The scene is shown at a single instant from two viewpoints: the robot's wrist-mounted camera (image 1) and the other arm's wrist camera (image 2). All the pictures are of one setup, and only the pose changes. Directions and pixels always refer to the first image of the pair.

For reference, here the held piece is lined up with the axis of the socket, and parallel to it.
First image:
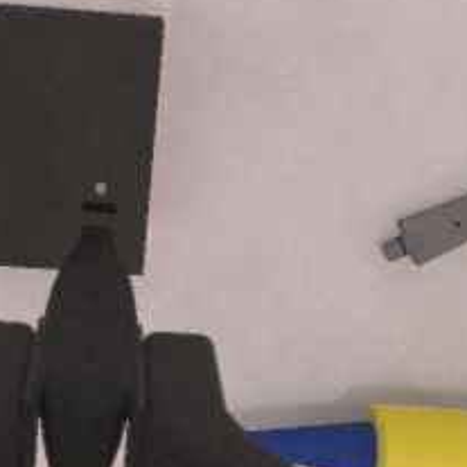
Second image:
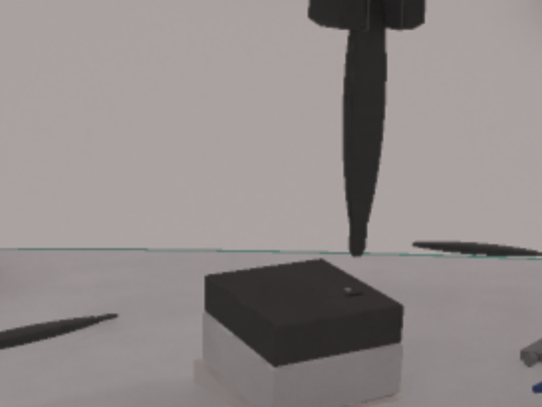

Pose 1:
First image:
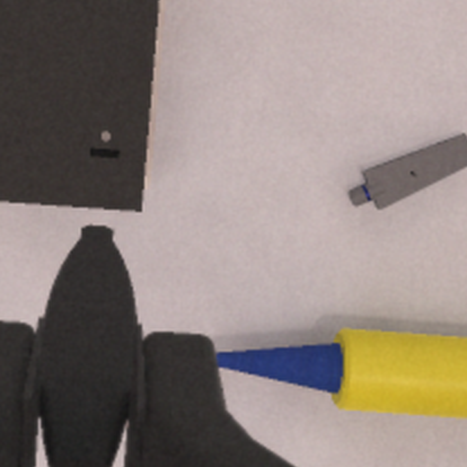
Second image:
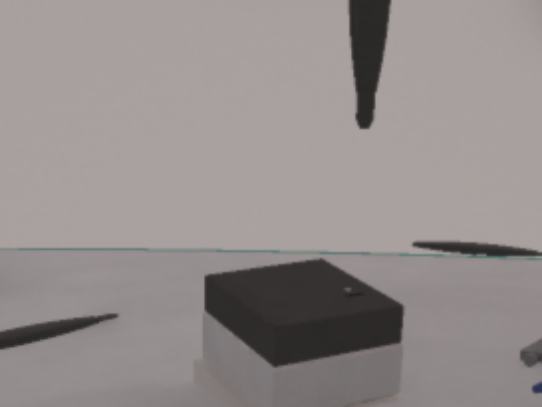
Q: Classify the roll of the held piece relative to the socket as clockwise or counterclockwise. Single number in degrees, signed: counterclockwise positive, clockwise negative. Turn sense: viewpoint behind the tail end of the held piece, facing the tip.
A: 0
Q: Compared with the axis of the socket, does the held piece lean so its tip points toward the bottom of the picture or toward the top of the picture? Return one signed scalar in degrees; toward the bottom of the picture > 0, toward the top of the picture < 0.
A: 0
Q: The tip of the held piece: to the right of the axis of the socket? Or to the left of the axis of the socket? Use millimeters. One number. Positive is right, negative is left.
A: 0
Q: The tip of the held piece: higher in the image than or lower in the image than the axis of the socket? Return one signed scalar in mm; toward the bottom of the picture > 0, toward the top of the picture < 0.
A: 1

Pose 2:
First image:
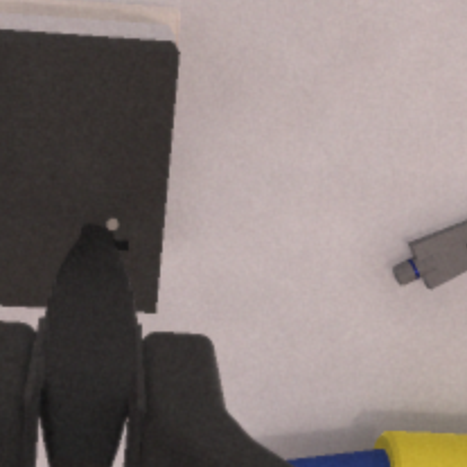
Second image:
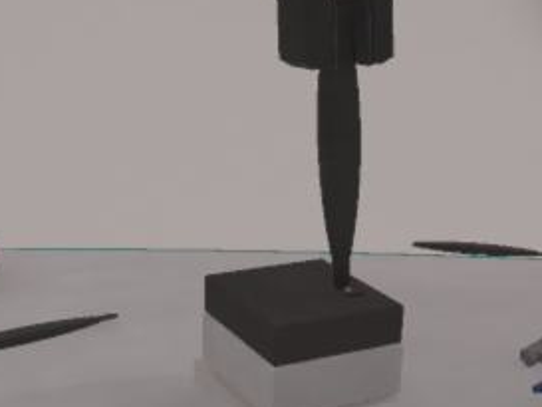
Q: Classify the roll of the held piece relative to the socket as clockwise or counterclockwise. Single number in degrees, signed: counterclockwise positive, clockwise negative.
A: -9
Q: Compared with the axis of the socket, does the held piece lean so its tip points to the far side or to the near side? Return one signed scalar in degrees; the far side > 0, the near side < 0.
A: 2
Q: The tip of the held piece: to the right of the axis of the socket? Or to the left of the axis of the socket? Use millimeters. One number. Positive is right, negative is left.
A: -2
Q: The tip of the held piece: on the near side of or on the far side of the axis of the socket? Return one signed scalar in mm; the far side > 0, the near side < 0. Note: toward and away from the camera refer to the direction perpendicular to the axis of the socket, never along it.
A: -4
